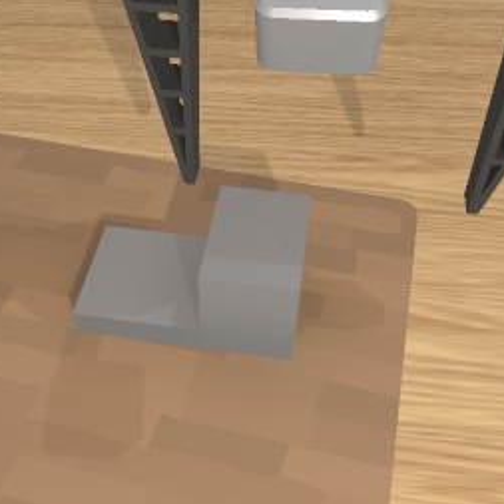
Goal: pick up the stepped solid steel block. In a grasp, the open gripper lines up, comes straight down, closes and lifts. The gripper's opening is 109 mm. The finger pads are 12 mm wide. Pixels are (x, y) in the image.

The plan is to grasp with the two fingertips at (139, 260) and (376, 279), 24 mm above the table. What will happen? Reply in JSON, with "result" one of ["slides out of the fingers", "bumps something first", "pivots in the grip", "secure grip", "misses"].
{"result": "secure grip"}
